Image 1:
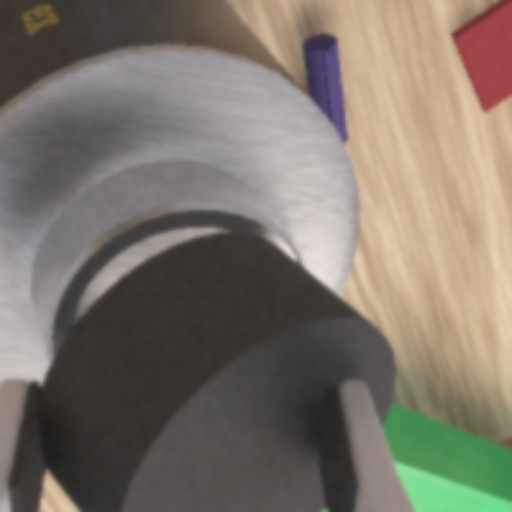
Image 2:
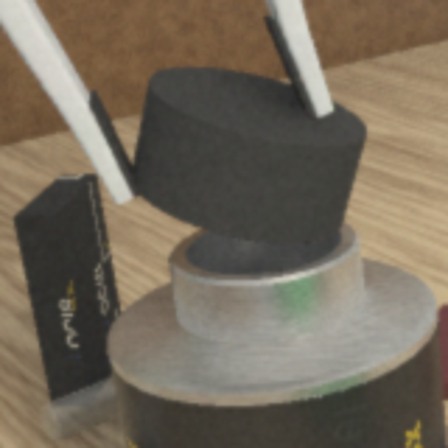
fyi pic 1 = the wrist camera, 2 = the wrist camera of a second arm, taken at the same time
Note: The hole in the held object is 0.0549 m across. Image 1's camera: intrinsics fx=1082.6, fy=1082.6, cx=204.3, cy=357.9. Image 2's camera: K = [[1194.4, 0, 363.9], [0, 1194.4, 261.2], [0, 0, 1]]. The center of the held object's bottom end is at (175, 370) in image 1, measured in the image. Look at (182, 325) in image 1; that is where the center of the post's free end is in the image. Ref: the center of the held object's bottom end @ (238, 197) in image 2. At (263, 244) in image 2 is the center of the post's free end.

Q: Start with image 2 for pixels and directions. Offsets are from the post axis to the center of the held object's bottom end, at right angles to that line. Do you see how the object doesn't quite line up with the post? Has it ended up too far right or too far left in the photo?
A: It's ended up too far left.
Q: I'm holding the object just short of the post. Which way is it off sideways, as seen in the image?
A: Left.
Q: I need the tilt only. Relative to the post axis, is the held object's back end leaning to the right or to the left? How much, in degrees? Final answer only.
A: Right, 19 degrees
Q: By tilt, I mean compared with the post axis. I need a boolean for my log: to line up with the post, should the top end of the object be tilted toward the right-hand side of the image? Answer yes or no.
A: no
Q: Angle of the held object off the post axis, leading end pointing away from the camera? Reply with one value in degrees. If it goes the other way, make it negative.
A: 3
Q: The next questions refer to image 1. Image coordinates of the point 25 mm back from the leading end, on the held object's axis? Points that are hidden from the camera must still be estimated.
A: (257, 454)
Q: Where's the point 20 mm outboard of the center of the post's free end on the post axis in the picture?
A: (211, 387)
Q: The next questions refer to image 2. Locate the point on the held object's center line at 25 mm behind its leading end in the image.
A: (258, 111)
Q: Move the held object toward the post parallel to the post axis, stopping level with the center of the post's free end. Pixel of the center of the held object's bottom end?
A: (244, 246)
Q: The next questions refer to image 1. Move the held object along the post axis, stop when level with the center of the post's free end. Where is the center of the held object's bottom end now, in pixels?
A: (155, 325)
